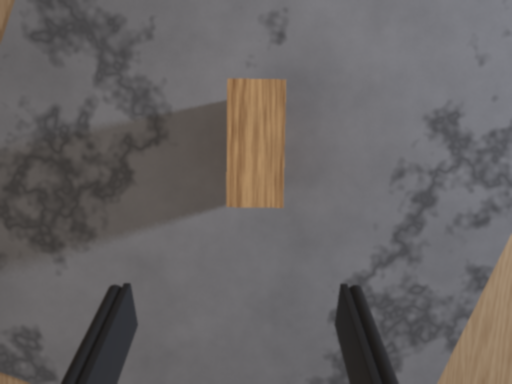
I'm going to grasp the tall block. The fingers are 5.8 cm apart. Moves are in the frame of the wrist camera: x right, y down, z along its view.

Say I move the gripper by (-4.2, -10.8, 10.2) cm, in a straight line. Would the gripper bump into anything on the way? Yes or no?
Yes

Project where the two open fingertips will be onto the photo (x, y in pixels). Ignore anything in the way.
(119, 56) and (223, 57)

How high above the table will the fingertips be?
5.4 cm
